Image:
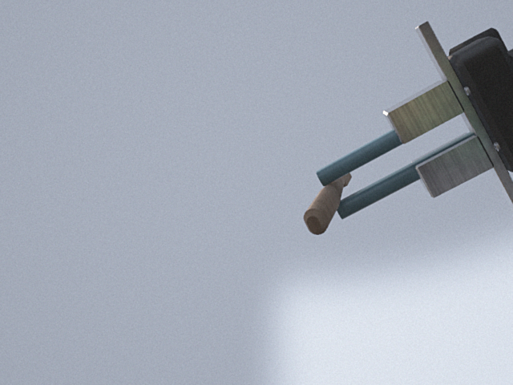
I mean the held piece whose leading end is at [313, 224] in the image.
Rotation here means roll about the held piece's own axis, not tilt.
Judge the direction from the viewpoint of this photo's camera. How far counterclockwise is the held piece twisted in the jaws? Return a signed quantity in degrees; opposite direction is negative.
-3.5
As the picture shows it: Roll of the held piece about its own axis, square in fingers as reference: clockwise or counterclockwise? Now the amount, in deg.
clockwise, 3.5°
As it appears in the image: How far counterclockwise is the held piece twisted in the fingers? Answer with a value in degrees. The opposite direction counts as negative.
-3.5
